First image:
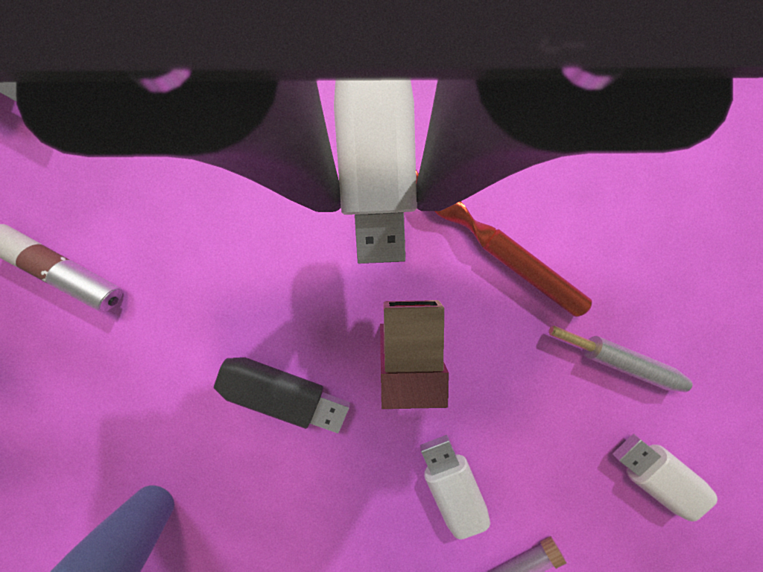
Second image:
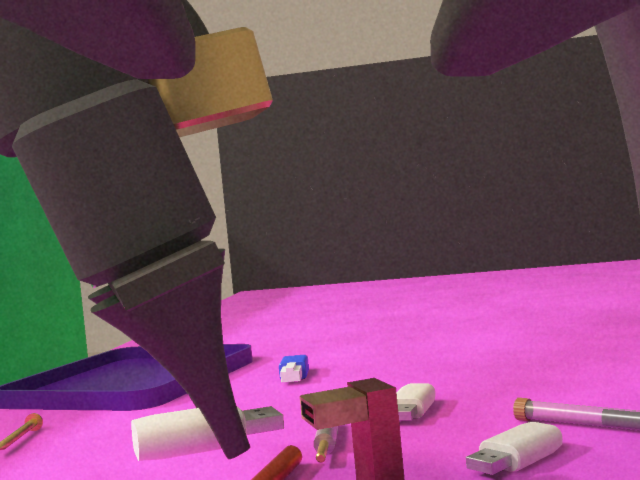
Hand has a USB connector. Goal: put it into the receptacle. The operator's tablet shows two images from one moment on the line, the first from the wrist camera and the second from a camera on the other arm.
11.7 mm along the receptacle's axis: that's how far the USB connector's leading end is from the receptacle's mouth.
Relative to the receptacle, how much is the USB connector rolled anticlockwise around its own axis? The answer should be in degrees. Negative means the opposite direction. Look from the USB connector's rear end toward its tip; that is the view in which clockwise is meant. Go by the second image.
0.0
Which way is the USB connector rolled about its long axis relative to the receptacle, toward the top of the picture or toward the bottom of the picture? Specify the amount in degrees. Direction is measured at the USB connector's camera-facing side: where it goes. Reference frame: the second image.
0.0°
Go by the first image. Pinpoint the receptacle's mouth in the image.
[412, 303]
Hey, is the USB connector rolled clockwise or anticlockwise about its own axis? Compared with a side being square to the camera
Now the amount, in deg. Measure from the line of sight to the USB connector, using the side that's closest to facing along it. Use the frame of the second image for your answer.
Clockwise, 15.0°
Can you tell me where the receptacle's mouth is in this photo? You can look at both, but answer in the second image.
[307, 412]
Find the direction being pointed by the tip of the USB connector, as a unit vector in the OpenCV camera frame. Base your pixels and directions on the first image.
[0.05, 0.97, 0.22]
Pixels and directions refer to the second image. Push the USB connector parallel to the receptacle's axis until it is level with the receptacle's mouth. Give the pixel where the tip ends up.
[314, 410]
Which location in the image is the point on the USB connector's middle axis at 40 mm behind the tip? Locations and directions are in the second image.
[143, 438]
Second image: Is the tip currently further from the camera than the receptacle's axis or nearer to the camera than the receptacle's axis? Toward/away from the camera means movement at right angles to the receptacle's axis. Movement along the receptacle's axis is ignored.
Nearer
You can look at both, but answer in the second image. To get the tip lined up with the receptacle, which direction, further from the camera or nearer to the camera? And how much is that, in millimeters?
Further, 8.5 mm
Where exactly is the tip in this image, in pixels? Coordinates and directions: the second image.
[278, 417]
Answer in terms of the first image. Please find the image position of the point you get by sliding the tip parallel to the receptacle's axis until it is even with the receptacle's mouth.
[382, 306]
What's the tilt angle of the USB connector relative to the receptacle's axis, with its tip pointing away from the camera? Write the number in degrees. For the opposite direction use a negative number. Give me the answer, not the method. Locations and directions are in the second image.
2.1
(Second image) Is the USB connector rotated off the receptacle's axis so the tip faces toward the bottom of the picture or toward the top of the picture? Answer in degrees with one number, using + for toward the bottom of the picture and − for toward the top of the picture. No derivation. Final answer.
1.1
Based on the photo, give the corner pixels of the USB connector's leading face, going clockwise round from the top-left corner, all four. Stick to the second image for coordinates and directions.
[271, 405], [283, 414], [284, 429], [272, 420]
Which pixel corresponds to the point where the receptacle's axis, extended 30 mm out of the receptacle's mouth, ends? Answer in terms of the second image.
[214, 429]
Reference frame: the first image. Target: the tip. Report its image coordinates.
[381, 261]
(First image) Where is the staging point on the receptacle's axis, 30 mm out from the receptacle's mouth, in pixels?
[412, 187]
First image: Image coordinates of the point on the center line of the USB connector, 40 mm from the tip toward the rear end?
[373, 87]
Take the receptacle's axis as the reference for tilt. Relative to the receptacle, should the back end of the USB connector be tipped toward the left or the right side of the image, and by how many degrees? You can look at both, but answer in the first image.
Toward the right side, 1.7 degrees
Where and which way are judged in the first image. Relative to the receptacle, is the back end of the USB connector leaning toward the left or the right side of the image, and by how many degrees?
Toward the left side, 1.7 degrees
